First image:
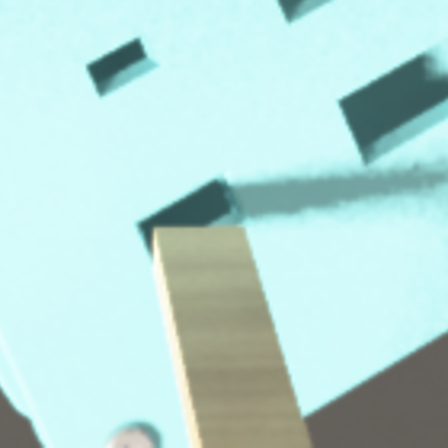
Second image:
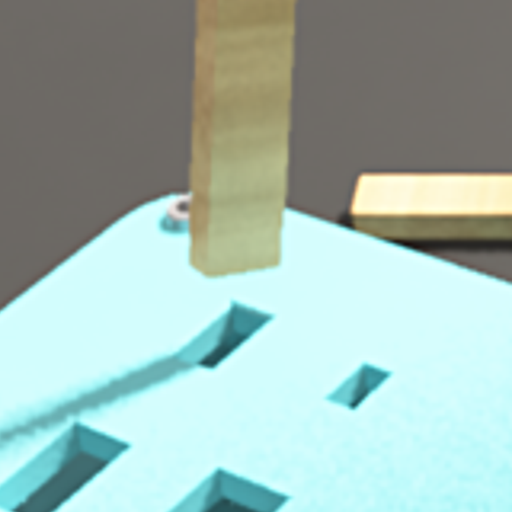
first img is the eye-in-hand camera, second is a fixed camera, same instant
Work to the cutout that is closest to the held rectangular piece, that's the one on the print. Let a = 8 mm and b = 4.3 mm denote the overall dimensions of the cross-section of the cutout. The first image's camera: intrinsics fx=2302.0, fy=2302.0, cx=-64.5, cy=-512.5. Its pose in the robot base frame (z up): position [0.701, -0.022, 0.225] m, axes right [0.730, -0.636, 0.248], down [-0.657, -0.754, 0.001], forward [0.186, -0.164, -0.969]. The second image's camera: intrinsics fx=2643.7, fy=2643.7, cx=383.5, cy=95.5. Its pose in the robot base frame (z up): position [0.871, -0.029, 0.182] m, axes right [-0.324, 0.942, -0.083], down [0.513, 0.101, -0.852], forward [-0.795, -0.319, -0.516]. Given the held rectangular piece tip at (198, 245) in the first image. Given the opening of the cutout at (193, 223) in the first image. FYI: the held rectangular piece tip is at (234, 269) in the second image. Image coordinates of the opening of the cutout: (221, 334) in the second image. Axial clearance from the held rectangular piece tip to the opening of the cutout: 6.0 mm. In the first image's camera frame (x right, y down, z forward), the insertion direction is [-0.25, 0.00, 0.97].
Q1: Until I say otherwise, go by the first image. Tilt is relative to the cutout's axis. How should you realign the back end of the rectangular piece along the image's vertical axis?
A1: Tilt it up
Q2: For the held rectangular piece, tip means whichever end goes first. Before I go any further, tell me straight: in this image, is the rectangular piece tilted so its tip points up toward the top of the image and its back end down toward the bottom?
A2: Yes
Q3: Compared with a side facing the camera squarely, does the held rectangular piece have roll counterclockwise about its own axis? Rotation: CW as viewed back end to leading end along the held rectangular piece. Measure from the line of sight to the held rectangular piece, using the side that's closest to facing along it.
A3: No
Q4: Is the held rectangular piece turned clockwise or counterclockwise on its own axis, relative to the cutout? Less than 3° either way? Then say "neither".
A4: Clockwise
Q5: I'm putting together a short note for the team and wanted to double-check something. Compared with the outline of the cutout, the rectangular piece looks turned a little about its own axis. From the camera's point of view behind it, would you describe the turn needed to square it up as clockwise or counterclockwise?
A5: Counterclockwise
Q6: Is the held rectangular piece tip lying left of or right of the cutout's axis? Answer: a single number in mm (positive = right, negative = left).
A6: -1.8
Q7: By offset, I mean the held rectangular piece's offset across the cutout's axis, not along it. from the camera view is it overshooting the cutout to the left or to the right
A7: to the left
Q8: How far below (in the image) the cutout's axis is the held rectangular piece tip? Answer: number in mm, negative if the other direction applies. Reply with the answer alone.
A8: -0.3
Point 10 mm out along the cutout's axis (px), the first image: (241, 264)
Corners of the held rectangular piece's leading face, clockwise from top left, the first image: (152, 225), (244, 223), (244, 264), (153, 266)
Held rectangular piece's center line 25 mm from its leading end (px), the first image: (244, 422)
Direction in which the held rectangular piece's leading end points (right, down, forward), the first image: [-0.01, -0.14, 0.99]
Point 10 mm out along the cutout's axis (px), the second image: (207, 234)
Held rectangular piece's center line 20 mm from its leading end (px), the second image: (244, 34)
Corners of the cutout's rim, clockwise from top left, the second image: (170, 352), (230, 302), (271, 317), (211, 368)
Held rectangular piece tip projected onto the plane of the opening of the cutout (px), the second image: (242, 328)
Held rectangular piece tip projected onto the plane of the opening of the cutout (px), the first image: (171, 221)
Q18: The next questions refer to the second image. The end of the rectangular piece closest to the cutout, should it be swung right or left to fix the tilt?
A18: It should be swung right.
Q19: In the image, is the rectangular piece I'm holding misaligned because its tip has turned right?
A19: No
